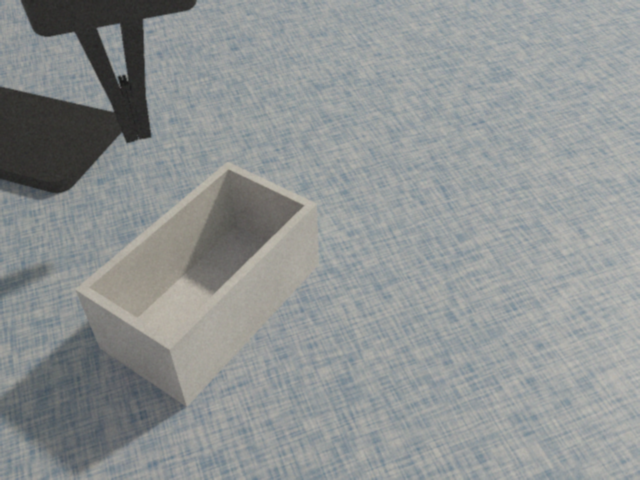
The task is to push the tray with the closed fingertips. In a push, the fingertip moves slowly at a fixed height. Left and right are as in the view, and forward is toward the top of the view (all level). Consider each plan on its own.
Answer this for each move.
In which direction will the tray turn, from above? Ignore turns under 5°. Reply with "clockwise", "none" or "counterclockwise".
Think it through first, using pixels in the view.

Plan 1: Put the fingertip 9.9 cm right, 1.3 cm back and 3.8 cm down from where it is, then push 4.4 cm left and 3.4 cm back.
Center of mass: (209, 281)
Path: (342, 206) to (251, 257)
The line of the push goes through the center of mass.
That leaves almost no lever to turn it.
Answer: none

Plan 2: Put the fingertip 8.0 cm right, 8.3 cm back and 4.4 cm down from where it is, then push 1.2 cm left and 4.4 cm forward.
Center of mass: (209, 281)
Path: (302, 326) to (279, 255)
Looking along the push, its line passes 3.6 cm right of the center of mass.
Pushing on the right turns it counterclockwise.
Answer: counterclockwise

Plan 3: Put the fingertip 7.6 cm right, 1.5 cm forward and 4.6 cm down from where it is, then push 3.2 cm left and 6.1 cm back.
Center of mass: (209, 281)
Path: (298, 181) to (231, 267)
The line of the push goes through the center of mass.
That leaves almost no lever to turn it.
Answer: none

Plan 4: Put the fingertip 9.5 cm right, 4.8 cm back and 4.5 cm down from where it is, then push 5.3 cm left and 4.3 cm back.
Center of mass: (209, 281)
Path: (334, 267) to (215, 342)
Looking along the push, its line passes 2.7 cm left of the center of mass.
Pushing on the left turns it clockwise.
Answer: clockwise

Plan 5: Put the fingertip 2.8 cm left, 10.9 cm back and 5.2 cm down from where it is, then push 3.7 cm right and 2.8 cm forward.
Center of mass: (209, 281)
Path: (53, 388) to (149, 335)
The line of the push goes through the center of mass.
That leaves almost no lever to turn it.
Answer: none
